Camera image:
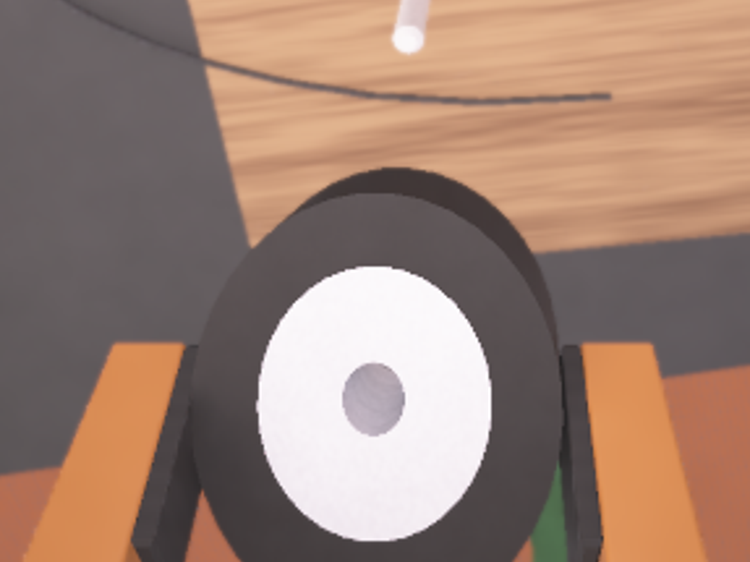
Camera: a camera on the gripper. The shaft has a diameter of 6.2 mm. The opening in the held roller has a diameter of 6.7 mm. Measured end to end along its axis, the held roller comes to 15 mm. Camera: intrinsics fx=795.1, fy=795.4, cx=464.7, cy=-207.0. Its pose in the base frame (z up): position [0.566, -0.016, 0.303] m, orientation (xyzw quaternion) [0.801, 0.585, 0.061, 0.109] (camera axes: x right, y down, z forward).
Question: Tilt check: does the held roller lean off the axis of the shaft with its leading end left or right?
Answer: Right
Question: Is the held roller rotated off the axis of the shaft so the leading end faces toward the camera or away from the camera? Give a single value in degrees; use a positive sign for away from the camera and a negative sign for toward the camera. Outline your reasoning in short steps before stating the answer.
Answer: If it were straight, the held roller would be seen about 49° from end-on
It's seen about 21° from end-on
Its tail end leans 49 - 21 = 28° toward the camera, so its leading end points away from the camera
So: +28
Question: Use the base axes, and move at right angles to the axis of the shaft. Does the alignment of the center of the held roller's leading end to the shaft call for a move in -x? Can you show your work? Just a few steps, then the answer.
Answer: Move right ≈ -5.1 mm, along [0.44, 0.90, 0.00]
Move away from the camera ≈ -0.5 mm, along [0.90, -0.44, 0.00]
x: -5.1 × 0.44 + -0.5 × 0.9 = -2.7 mm
So: Yes
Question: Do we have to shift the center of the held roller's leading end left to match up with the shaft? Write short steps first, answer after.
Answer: Leading end at [396, 339], shaft at [408, 43]
Gap along the axis ≈ 64.0 mm
Pushed straight on, it lands at [432, 48]
Its miss has a component of 25.4 px right
Scale that way ≈ 4.98 px/mm
Offset = 25.4 / 4.98 = 5.1 mm
So: Yes
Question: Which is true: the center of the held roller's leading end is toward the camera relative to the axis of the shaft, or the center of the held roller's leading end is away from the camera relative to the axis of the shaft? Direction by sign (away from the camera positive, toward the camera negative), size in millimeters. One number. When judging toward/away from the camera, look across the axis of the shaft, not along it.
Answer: +0.5
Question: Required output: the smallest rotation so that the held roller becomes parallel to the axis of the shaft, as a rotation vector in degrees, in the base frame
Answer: [6, 29, 0]
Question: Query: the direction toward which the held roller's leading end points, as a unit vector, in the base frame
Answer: [0.48, -0.10, -0.87]
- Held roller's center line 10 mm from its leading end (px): [382, 376]
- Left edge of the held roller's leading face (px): [244, 309]
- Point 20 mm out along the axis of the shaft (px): [396, 105]
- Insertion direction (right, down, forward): [0.03, -0.25, 0.97]
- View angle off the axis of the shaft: 32°
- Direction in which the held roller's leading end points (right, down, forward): [0.08, 0.26, 0.96]
